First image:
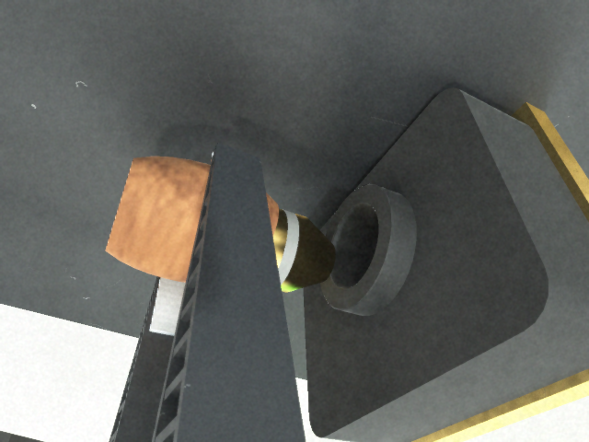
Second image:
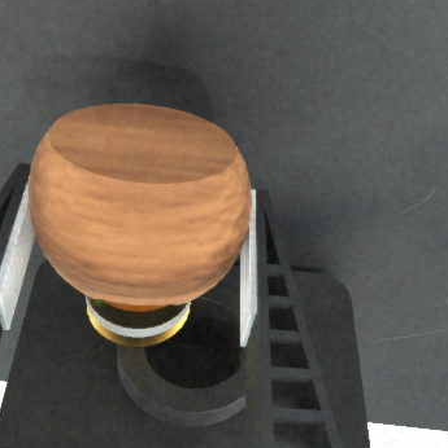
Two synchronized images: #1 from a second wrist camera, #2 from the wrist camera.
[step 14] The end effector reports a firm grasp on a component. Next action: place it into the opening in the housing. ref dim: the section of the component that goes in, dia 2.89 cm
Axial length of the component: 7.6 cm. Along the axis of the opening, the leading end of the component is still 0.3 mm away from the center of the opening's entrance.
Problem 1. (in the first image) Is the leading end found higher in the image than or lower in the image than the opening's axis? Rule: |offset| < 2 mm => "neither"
lower
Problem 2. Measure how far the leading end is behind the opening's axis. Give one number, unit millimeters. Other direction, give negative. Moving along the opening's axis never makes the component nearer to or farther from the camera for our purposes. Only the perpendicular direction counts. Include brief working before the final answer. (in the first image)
The first image: leading end at (325, 262), opening at (351, 245)
The second image: leading end at (138, 324), opening at (195, 340)
Let g be the gap along the axis, d the offset away from the first image's camera, and s the offset downward in the first image
s ≈ 8.7 mm
In the first image it looks 7.6 mm out along the axis: 0.87 g + 0.49 d - 0.02 s = 7.6
In the second image it looks -17.6 mm across the axis (right is positive): -0.82 d - 0.57 s = -17.6
Solving: g = 0.3 mm, d = 15.4 mm
Final answer: 15.4
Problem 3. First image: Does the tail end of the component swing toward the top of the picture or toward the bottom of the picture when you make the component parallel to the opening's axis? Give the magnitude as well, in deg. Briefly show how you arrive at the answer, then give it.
Leading end at (325, 262)
50 mm back along its center line: (197, 227)
If it were straight, that would be at (198, 225)
The difference has a component of 2.7 px toward the bottom of the picture
At about 2.94 px/mm, that's 2.7 / 2.94 = 0.9 mm
Its tail end leans asin(0.9 / 50) = 1° that way, so its leading end points toward the top of the picture
Final answer: 1° up
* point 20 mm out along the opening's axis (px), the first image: (301, 229)
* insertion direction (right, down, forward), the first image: [0.89, 0.29, 0.36]
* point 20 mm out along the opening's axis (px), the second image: (202, 304)
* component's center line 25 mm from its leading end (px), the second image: (140, 277)
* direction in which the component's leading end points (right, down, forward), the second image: [-0.17, 0.64, 0.75]
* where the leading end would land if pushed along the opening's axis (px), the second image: (138, 325)
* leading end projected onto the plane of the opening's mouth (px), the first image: (325, 262)
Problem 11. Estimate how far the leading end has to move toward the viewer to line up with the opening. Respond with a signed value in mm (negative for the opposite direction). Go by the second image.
3.3
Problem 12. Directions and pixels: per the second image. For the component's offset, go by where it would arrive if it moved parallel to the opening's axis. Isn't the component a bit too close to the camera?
No
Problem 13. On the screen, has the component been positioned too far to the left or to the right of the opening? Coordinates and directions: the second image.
It has been positioned too far to the left.
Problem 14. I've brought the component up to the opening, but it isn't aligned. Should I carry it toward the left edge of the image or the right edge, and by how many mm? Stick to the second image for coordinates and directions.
The right edge, 17.3 mm
